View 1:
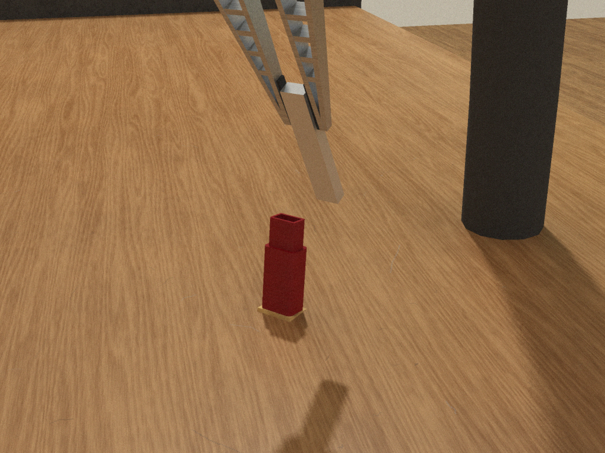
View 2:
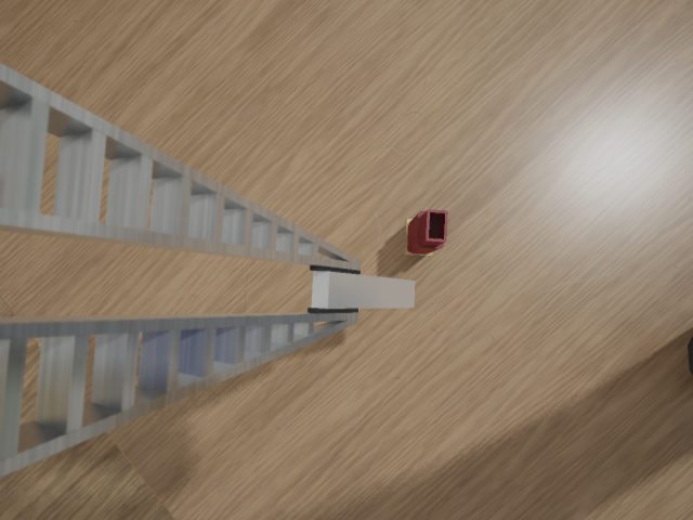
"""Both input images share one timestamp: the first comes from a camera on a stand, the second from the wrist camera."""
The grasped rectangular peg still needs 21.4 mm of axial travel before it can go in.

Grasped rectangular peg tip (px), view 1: (330, 196)
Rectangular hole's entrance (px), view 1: (287, 218)
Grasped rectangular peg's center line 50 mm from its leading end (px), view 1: (304, 115)
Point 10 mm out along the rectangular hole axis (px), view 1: (288, 199)
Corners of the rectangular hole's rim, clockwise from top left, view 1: (273, 216), (281, 213), (301, 219), (293, 222)
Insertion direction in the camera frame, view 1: [-0.06, 0.95, 0.30]
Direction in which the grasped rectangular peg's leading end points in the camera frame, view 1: [0.25, 0.67, 0.70]
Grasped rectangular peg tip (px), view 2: (407, 293)
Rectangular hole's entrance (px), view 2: (436, 225)
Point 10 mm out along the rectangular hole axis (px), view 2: (441, 222)
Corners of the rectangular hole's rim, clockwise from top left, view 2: (429, 212), (445, 213), (444, 239), (428, 238)
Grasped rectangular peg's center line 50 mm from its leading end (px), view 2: (345, 290)
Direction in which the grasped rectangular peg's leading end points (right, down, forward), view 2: [0.54, 0.08, 0.84]
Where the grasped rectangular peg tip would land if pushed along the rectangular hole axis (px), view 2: (401, 293)
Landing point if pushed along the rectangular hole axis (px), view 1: (327, 239)
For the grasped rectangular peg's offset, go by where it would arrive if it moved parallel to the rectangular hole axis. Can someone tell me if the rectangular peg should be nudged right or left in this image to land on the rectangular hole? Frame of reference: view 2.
It should be nudged right.
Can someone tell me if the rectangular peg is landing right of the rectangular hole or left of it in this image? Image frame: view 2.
It's landing left of it.
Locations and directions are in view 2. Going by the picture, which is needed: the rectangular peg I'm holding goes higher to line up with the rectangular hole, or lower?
higher
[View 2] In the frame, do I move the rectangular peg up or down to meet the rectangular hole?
up
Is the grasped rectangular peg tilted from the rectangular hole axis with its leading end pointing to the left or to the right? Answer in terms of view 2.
Right
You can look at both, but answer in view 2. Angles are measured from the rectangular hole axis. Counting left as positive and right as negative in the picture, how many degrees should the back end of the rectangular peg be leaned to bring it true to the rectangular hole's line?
-33.3°
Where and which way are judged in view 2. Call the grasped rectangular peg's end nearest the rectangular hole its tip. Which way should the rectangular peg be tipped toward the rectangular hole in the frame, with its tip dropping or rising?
rising
